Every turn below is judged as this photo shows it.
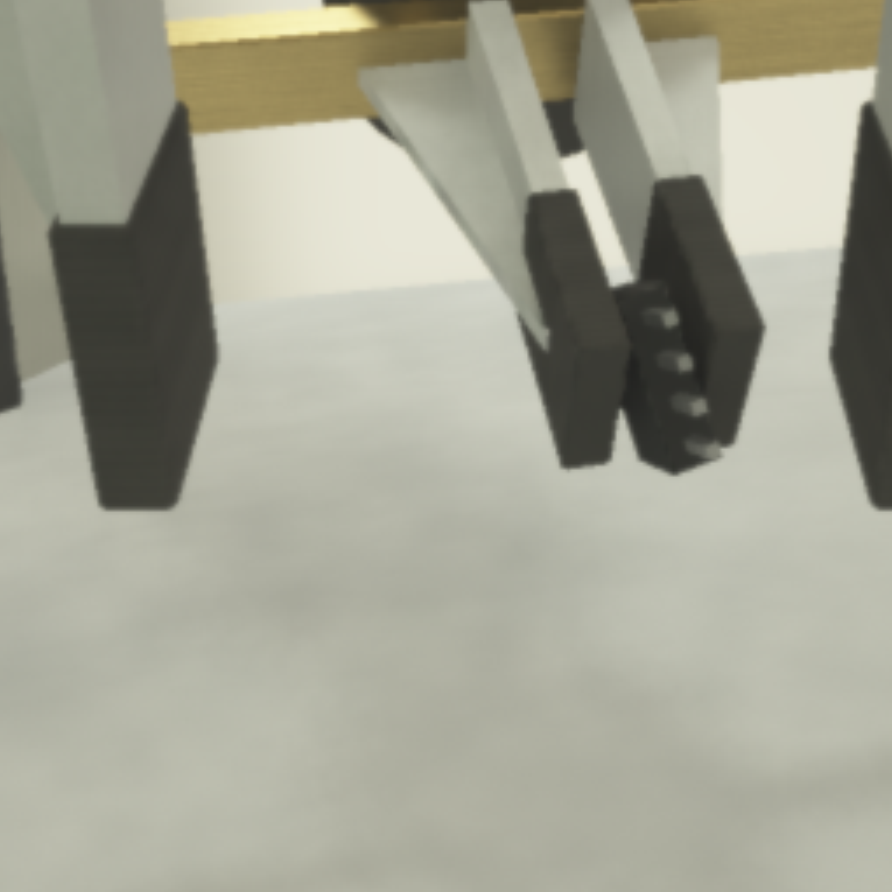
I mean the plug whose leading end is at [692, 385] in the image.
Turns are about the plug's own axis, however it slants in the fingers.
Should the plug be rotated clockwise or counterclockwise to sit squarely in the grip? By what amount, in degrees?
13° clockwise

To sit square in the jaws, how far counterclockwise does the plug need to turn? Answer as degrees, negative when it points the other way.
-13
